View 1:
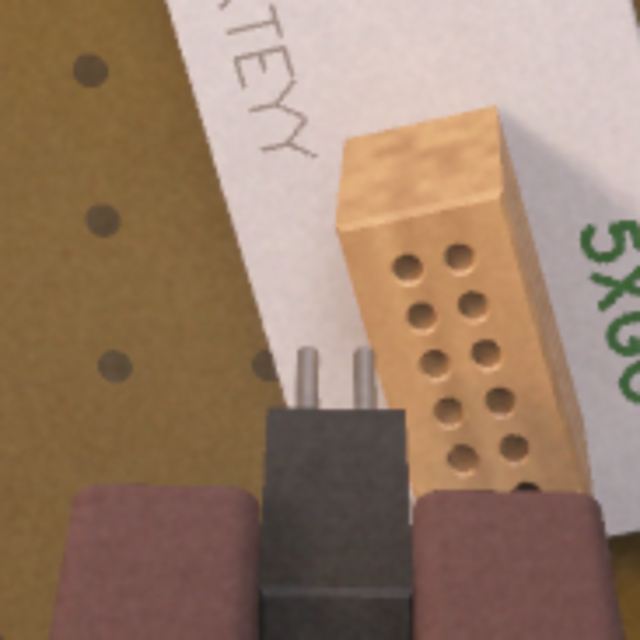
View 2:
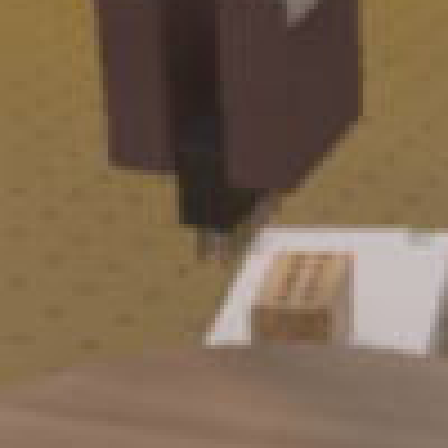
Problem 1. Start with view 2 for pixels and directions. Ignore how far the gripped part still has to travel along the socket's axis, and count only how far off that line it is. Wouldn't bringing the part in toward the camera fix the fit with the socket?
Yes
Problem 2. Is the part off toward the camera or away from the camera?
away from the camera
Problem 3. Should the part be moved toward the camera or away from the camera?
toward the camera
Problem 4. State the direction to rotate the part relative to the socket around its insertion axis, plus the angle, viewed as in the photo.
counterclockwise, 16°
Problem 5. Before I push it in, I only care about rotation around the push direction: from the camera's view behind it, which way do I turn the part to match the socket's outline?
Counterclockwise
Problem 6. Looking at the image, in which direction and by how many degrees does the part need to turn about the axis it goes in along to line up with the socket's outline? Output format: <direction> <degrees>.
counterclockwise 16
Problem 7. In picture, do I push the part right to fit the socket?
Yes
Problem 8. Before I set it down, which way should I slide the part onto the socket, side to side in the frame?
Right
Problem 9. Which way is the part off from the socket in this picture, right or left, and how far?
Left, 8.5 mm
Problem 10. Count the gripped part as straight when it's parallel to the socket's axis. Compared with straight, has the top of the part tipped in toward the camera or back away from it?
It has tipped 11 degrees in toward the camera.
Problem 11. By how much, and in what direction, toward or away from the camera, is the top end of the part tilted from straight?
11° toward the camera
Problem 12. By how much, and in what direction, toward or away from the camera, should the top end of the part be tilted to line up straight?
11° away from the camera
